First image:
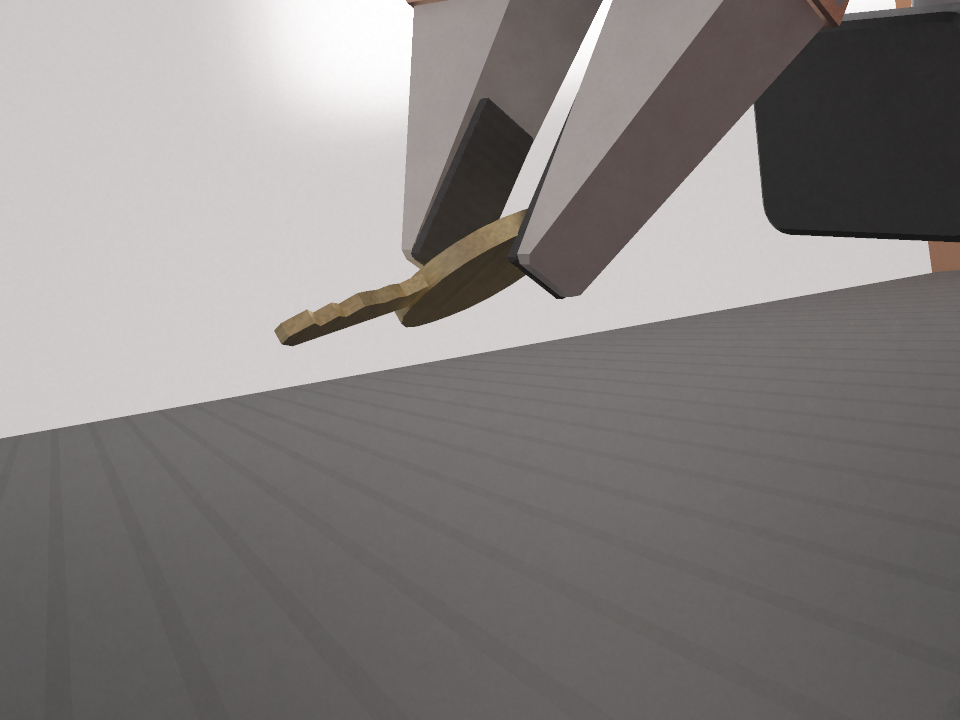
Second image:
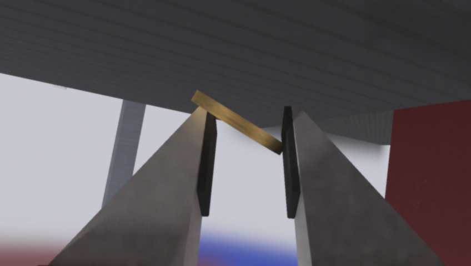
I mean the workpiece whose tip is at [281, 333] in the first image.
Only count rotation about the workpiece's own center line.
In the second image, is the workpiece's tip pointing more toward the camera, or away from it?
Away

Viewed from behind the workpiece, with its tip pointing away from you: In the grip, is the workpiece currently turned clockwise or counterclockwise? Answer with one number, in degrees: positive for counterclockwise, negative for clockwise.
-31

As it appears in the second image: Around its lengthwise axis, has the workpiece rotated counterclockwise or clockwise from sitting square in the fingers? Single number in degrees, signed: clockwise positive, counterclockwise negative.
31
